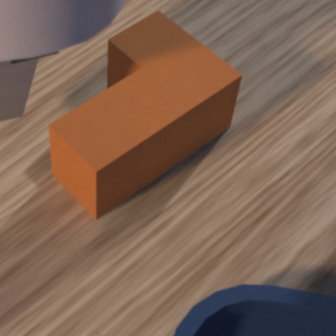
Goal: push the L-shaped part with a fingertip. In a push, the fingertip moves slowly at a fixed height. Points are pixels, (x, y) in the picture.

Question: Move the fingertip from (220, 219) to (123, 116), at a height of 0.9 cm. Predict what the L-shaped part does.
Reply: It slides, and turns clockwise by about 25° (seen from above).
